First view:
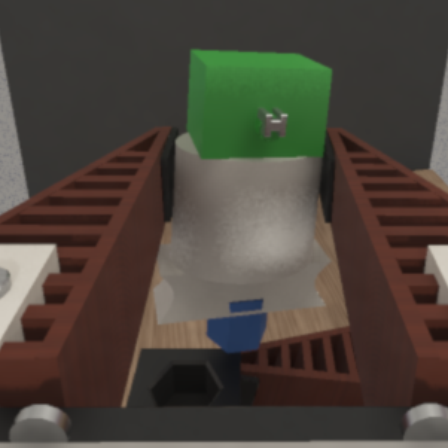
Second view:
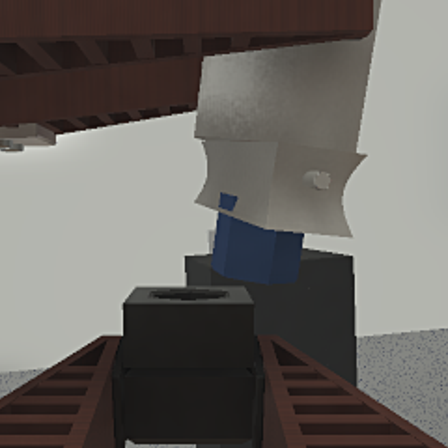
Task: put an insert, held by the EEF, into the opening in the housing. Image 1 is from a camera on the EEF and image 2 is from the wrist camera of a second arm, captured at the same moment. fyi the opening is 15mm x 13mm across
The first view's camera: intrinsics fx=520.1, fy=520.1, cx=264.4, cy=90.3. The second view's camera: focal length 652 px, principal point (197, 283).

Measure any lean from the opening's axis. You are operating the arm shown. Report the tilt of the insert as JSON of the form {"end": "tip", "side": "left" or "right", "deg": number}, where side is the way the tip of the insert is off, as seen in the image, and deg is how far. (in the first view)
{"end": "tip", "side": "left", "deg": 5}
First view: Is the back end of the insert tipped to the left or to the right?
right
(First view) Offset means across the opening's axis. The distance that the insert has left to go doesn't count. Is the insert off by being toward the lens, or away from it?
Away from the lens, 9.2 mm.
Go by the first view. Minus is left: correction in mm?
-11.7 mm
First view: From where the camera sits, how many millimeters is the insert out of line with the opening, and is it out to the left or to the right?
11.7 mm, to the right
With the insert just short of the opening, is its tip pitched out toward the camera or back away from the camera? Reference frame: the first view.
Out toward the camera
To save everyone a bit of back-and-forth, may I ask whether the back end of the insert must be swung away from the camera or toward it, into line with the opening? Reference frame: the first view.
Toward
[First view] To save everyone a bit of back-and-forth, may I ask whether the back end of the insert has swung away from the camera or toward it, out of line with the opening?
Away
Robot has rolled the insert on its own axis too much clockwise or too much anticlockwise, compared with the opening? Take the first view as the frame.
anticlockwise
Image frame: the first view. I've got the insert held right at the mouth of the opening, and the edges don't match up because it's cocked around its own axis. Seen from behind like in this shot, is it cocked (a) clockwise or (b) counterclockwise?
b
